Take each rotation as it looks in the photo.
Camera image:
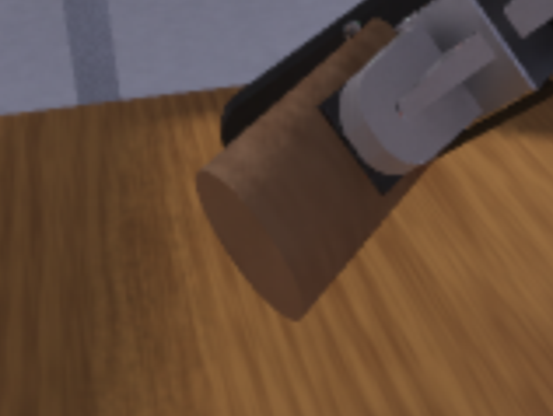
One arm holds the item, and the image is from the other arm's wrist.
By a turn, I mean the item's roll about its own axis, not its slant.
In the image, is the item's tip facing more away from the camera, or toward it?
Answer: Toward

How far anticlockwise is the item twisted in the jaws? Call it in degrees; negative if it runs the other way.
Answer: -9

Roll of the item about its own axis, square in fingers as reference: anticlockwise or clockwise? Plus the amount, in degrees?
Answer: Clockwise, 9°
